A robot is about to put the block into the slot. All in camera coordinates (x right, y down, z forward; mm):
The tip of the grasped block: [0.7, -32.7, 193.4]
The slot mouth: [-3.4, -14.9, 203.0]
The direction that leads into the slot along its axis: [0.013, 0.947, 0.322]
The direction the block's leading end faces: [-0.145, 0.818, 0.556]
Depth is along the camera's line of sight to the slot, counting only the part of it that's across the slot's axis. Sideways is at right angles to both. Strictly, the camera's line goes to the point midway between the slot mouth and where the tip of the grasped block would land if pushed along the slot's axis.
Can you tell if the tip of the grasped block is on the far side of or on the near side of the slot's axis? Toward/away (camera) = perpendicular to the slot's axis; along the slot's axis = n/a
Near side
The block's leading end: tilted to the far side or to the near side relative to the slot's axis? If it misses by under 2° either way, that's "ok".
Far side
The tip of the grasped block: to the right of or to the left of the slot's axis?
Right
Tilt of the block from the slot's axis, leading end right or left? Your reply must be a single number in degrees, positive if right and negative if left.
-8.9
